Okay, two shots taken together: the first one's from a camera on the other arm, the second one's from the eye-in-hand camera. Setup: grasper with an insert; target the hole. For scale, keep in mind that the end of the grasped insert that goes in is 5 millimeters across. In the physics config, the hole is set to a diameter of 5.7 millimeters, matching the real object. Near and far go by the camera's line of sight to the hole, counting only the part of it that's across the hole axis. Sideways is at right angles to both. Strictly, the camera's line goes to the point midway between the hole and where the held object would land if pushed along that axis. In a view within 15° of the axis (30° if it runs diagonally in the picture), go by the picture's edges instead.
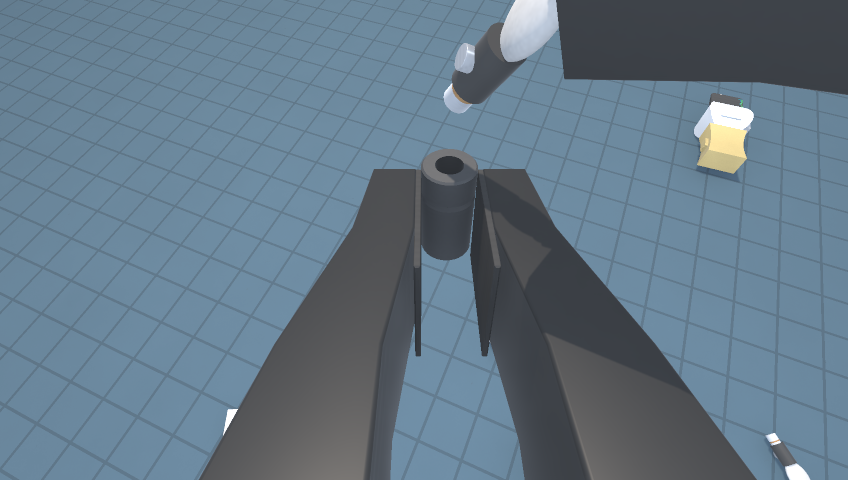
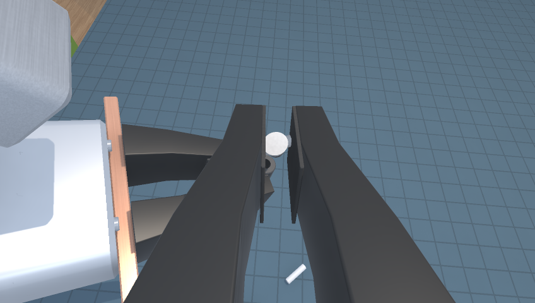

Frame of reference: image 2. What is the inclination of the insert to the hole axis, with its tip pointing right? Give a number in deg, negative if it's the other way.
1
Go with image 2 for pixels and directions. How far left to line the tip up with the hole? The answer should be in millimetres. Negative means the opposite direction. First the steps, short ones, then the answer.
Tip at (275, 150), hole at (265, 163)
Gap along the axis ≈ 12.7 mm
Pushed straight in, it lands at (269, 163)
Its miss has a component of 3.9 px right
Scale that way ≈ 2.02 px/mm
Offset = 3.9 / 2.02 = 1.9 mm
=> 1.9
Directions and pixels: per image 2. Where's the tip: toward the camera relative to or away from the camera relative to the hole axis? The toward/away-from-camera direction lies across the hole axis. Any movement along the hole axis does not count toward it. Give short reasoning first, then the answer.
Image 2: tip at (275, 150), hole at (265, 163)
Image 1: tip at (455, 101), hole at (449, 165)
Let g be the gap along the axis, d the offset away from image 2's camera, and s the offset to the right in image 2
s ≈ 1.9 mm
In image 2 it looks 7.7 mm out along the axis: 0.55 g + 0.84 d - 0.01 s = 7.7
In image 1 it looks 11.2 mm out along the axis: 0.78 g + 0.38 d + 0.5 s = 11.2
Solving: g = 12.7 mm, d = 0.9 mm
=> Away
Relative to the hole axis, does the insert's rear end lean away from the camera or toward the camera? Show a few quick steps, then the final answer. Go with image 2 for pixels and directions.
If it were straight, the insert would be seen about 37° from end-on
It's seen about 2° from end-on
Its rear end leans 37 - 2 = 35° toward the camera, so its tip points away from the camera
=> Toward
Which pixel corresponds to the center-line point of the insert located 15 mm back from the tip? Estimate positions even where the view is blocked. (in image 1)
(503, 48)
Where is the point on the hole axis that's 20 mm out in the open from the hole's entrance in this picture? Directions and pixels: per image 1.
(454, 67)
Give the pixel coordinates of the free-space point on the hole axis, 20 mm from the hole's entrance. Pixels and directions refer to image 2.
(275, 140)
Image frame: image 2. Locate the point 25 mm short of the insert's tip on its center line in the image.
(275, 147)
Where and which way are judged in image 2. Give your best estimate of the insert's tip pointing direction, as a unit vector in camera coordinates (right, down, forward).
[0.03, 0.03, 1.00]
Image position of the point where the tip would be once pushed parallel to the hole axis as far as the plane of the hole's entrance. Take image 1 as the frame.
(452, 158)
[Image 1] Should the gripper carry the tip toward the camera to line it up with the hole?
Yes
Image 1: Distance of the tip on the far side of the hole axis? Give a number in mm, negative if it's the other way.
2.1
